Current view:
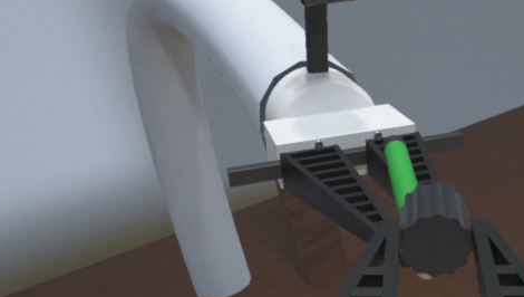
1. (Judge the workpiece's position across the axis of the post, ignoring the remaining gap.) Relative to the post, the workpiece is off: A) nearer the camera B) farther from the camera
A
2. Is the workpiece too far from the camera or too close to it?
Too close to the camera, by 42.6 mm.
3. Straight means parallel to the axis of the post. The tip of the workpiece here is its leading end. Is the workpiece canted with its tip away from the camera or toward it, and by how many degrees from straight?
Tip away from the camera, 4°
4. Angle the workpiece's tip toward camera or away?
toward
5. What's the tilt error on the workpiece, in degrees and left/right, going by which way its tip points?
7° right
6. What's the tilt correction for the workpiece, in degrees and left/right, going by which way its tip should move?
7° left
